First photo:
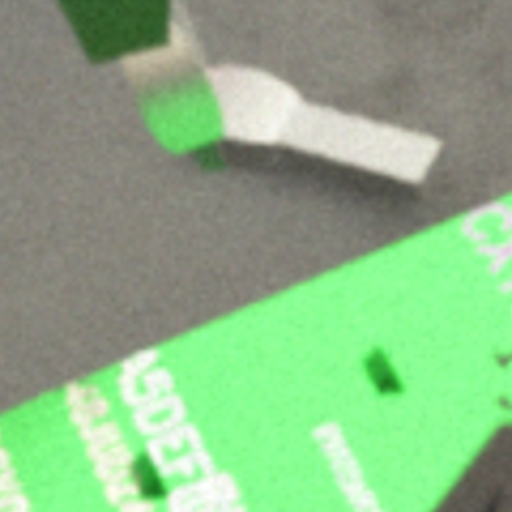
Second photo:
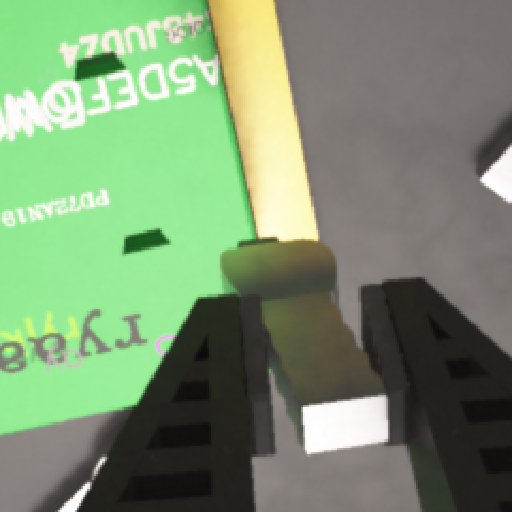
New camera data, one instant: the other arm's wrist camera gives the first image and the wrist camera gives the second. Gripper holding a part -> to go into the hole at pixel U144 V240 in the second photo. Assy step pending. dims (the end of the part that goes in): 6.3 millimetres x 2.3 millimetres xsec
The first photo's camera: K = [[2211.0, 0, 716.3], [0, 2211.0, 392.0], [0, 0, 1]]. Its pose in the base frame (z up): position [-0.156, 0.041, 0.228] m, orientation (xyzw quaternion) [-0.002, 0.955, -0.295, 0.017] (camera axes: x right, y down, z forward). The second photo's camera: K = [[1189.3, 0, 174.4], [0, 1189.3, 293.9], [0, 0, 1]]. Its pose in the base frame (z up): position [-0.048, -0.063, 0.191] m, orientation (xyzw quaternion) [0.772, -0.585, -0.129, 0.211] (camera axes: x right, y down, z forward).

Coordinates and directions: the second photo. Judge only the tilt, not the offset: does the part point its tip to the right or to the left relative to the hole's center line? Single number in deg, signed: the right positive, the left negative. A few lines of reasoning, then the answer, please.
Tip at [258, 246]
30 mm back along its center line: [315, 362]
If it were straight, that would be at [293, 390]
The difference has a component of 24.9 px to the right
At about 10.94 px/mm, that's 24.9 / 10.94 = 2.3 mm
Its rear end leans asin(2.3 / 30) = 4° that way, so its tip points to the left
So: -4

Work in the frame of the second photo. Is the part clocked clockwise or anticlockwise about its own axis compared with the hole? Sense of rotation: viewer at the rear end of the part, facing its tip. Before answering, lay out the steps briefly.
Across its tip, its midline runs from [231, 250] to [284, 242]
Matched to the hole, that would run from [232, 253] to [284, 240]
So it's rolled about 7° clockwise
So: clockwise

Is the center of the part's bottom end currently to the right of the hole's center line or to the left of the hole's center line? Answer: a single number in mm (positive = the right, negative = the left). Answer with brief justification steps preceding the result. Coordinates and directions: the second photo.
Tip at [258, 246], hole at [144, 240]
Gap along the axis ≈ 23.7 mm
Pushed straight in, it lands at [238, 167]
Its miss has a component of 103.6 px to the right
Scale that way ≈ 7.49 px/mm
Offset = 103.6 / 7.49 = 13.8 mm
So: 13.8

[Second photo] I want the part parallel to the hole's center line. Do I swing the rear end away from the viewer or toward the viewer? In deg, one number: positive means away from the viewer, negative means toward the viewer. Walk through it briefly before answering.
If it were straight, the part would be seen about 27° from end-on
It's seen about 23° from end-on
Its rear end leans 27 - 23 = 4° toward the viewer, so its tip points away from the viewer
So: 4

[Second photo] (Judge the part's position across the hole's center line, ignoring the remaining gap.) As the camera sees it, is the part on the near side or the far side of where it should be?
the near side

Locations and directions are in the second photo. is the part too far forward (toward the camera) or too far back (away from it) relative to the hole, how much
too far forward, 8.7 mm
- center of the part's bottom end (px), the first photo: [208, 153]
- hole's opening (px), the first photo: [381, 373]
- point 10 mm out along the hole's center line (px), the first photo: [365, 314]
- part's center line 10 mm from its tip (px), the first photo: [172, 79]
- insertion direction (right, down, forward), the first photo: [0.03, 0.56, 0.83]
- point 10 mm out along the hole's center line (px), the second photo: [146, 275]
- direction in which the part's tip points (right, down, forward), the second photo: [-0.11, -0.39, 0.92]
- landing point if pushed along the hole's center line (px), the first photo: [259, 302]
